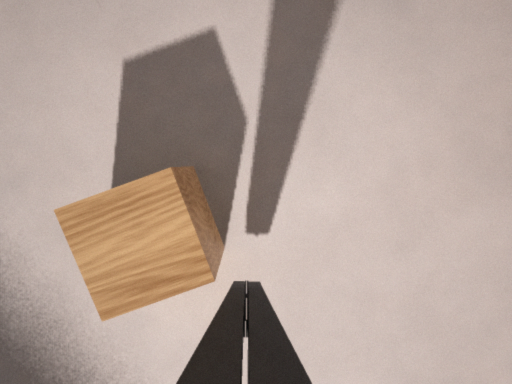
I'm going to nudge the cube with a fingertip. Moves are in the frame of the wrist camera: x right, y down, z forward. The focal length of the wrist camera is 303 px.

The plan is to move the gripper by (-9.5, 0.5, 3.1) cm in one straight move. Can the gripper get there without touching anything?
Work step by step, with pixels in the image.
Path of the gripper's tip: (246, 290) to (88, 282)
Height above the table: 2.0 cm to -1.3 cm
After 2.5 cm, a finger hits the cube at (163, 299).
Answer: No.
